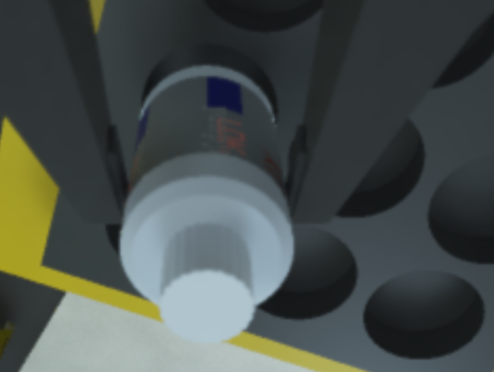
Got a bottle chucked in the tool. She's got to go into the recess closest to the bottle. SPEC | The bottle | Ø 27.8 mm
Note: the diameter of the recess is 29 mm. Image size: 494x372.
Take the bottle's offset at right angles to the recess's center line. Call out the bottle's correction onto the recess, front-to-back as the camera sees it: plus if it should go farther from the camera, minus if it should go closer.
-2 mm
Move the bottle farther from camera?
No
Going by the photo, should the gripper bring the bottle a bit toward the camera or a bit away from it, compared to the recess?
A bit toward the camera, 2 mm.
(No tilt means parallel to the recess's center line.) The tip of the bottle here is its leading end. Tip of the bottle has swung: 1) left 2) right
1
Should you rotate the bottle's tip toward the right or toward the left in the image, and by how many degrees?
Toward the right, 6.3°
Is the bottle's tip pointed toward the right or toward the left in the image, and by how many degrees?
Toward the left, 6.3°
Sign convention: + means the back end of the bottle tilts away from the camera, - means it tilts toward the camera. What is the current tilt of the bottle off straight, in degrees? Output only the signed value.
-2.0
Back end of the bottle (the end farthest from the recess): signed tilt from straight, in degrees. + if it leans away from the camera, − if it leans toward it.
-2.0°
